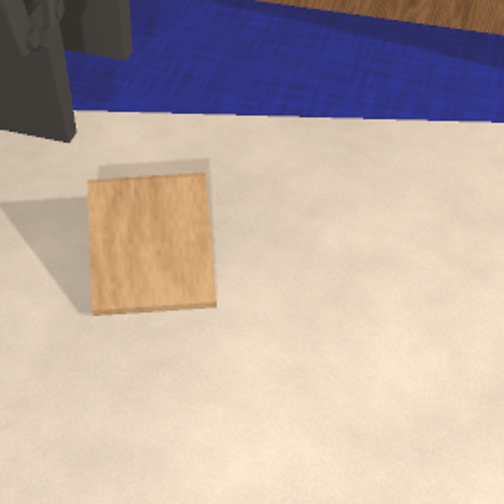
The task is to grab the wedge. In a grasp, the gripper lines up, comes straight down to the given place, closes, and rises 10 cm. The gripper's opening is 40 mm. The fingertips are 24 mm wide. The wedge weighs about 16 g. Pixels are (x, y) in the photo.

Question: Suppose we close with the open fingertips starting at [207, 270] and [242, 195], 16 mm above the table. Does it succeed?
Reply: No
